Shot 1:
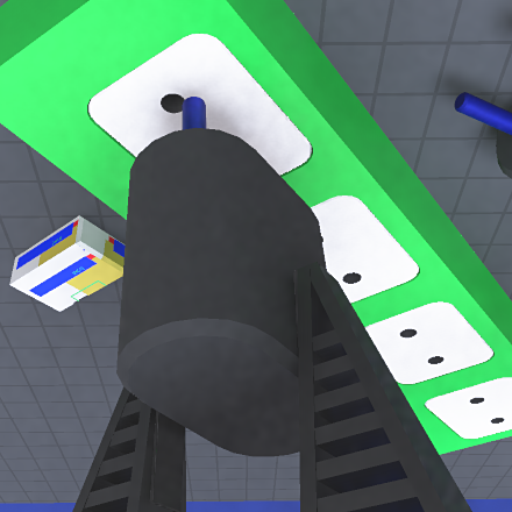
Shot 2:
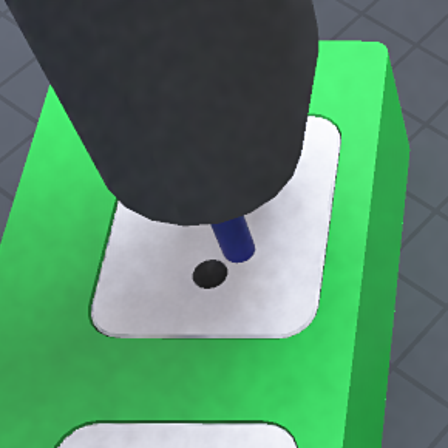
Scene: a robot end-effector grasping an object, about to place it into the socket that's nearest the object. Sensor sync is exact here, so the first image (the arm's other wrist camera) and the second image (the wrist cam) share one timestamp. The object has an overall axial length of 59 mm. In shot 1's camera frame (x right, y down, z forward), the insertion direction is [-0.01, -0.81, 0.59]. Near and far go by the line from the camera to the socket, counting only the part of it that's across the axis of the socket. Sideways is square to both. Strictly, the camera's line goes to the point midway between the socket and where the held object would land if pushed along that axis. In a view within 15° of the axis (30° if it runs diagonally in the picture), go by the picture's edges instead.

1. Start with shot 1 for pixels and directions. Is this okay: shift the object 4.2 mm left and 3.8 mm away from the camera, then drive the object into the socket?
Not yet. Tilt the object's rear end 2 deg left and 4 deg away from the camera, pivoting on its tip. Then make that move, and push it straight in.
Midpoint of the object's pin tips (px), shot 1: x=224, y=136
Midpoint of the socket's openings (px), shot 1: x=203, y=133
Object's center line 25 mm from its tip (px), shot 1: x=229, y=229
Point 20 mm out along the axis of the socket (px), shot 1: x=201, y=207
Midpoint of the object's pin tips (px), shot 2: x=250, y=196
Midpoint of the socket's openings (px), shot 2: x=220, y=218
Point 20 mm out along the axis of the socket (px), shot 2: x=171, y=128
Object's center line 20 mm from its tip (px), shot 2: x=215, y=96
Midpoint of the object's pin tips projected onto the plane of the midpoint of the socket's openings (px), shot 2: x=260, y=216
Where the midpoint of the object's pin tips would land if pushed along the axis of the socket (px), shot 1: x=224, y=119
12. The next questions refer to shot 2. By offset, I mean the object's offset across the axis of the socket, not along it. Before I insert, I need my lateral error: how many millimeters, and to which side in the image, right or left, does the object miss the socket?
5.1 mm, right
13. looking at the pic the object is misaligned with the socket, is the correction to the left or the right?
to the left
